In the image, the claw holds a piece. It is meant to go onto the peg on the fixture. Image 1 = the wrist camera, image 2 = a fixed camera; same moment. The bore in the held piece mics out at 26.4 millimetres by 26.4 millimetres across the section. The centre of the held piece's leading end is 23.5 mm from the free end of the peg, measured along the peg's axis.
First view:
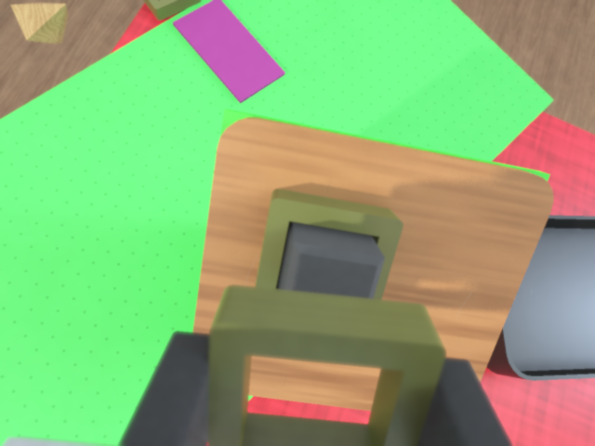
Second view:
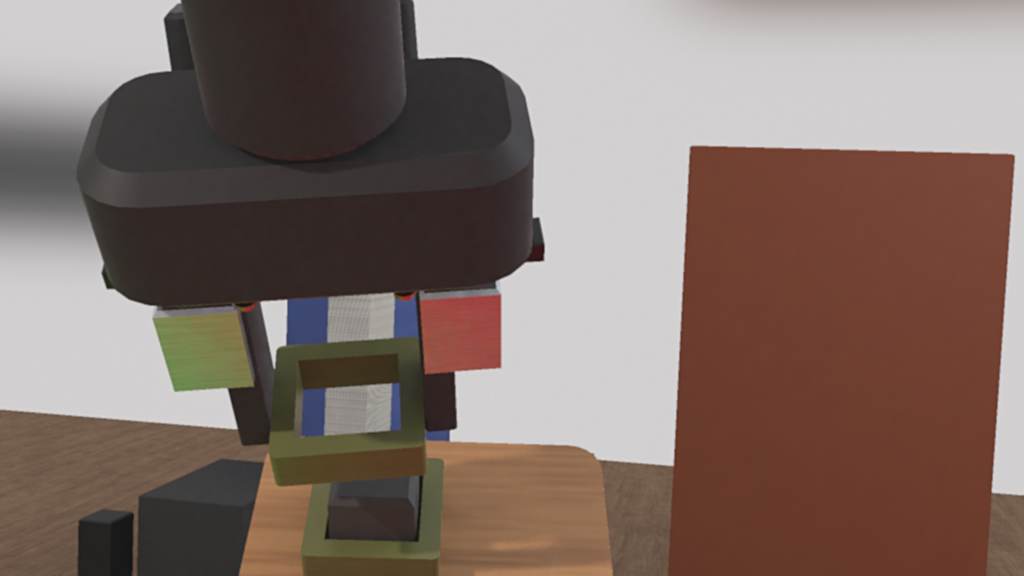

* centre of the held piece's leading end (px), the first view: (314, 371)
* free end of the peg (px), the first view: (330, 294)
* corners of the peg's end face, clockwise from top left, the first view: (300, 253), (377, 266), (358, 332), (286, 322)
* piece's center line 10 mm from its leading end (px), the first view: (315, 412)
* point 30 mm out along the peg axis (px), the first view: (350, 373)
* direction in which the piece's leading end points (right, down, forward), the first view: [0.03, -0.39, 0.92]
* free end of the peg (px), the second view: (374, 469)
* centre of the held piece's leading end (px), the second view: (352, 423)
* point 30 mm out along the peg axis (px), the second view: (372, 391)
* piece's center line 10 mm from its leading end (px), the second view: (348, 398)
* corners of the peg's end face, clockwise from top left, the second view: (343, 443), (412, 445), (408, 497), (335, 495)
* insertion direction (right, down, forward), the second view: [-0.06, 0.79, 0.61]
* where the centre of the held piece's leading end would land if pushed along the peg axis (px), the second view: (354, 484)
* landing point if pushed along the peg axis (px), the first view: (307, 311)
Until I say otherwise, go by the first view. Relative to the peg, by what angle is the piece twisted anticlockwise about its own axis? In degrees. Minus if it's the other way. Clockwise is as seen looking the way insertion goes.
5
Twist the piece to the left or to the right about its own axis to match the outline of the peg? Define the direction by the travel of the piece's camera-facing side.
right
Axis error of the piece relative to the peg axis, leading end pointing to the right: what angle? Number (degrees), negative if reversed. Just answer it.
5
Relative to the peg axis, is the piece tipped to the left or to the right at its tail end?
left
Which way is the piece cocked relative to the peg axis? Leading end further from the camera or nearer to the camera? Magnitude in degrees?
nearer, 4°
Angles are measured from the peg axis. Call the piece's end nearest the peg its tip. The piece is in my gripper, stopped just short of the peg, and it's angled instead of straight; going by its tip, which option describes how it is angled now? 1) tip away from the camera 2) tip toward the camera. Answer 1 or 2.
2
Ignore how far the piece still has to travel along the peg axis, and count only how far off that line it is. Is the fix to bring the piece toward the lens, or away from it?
Toward the lens, 4 mm.
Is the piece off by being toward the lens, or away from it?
Away from the lens, 4 mm.
